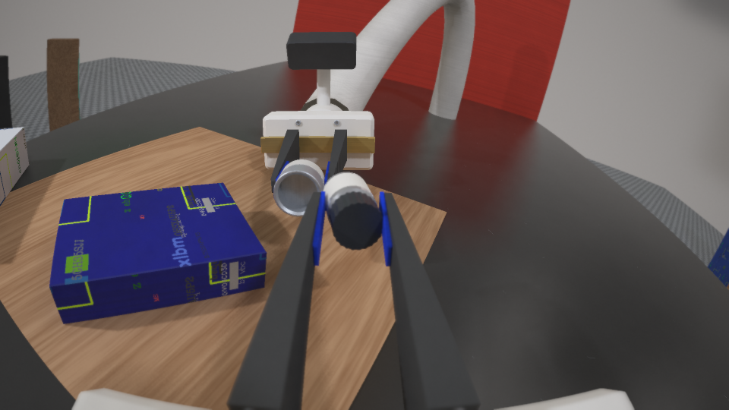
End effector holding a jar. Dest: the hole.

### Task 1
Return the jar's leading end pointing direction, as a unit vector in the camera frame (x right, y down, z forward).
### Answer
[-0.19, -0.39, 0.90]
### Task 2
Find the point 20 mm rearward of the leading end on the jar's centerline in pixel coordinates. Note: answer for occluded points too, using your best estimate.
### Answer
[351, 208]
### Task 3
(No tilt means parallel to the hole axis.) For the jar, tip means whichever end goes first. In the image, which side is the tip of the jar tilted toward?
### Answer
Left
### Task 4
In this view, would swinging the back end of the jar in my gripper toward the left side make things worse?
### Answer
No
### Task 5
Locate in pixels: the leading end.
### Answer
[344, 192]
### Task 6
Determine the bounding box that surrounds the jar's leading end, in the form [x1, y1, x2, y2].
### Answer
[326, 174, 362, 208]
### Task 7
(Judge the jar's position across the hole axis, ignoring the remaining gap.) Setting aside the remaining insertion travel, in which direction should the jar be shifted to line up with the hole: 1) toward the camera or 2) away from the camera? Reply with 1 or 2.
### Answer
2
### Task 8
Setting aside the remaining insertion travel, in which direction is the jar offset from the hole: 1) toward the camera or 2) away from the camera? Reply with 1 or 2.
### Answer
1
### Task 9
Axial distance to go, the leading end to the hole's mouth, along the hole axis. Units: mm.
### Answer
27.5 mm
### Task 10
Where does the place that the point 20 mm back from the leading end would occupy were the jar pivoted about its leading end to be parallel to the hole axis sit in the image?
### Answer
[343, 208]
